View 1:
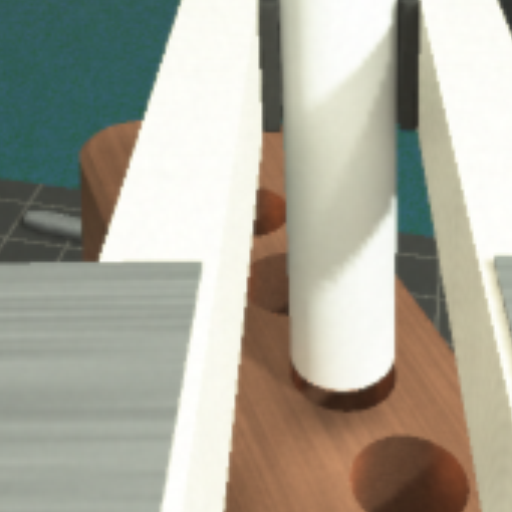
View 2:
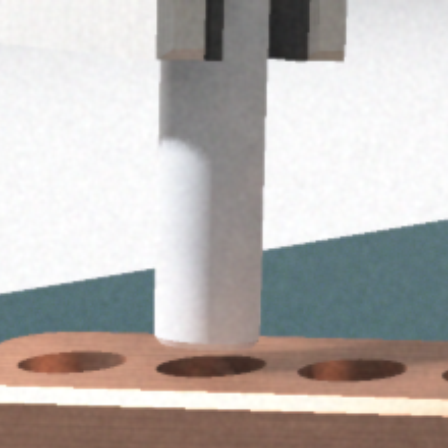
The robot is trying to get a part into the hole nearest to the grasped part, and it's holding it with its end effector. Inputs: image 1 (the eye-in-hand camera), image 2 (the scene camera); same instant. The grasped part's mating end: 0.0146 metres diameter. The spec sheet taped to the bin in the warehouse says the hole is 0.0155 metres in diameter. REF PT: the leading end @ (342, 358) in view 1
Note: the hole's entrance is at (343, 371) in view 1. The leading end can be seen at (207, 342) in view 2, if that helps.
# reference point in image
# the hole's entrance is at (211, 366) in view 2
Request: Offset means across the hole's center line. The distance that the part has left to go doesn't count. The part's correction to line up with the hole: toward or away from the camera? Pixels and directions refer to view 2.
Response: Toward
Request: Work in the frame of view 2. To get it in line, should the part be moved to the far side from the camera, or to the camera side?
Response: To the camera side, 0.8 mm.
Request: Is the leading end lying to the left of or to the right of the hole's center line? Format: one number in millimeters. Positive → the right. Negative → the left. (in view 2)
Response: -0.4
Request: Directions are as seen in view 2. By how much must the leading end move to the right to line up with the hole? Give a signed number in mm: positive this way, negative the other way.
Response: 0.4
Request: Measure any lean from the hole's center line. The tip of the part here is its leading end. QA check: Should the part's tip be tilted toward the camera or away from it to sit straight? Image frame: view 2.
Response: The tip should be tilted 2° away from the camera.
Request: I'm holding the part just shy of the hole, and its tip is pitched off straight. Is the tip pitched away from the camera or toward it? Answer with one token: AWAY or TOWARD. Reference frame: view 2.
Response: TOWARD
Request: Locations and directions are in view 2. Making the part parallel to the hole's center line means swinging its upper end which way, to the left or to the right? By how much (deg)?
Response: left, 5°
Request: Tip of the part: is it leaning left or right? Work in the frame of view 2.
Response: Left.
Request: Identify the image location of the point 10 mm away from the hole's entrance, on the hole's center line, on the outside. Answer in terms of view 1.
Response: (348, 317)
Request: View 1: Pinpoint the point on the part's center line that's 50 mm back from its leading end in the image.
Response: (338, 39)
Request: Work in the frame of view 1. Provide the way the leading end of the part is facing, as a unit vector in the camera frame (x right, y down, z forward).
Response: [0.01, 0.92, 0.40]
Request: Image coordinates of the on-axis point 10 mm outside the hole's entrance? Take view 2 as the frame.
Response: (206, 295)
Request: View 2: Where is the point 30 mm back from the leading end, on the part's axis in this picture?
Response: (212, 127)
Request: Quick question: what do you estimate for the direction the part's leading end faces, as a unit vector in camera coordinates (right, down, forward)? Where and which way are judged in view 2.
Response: [-0.07, 0.97, 0.24]
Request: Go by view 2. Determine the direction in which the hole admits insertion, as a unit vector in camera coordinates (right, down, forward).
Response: [0.01, 0.96, 0.29]
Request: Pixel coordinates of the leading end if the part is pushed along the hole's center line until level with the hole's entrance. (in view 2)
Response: (208, 365)
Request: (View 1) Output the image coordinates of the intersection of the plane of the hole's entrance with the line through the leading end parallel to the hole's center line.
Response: (341, 375)
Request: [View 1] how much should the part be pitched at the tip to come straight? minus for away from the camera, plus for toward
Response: -2°
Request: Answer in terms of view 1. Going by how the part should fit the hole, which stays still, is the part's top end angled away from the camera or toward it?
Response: The top end is angled 2 degrees away from the camera.
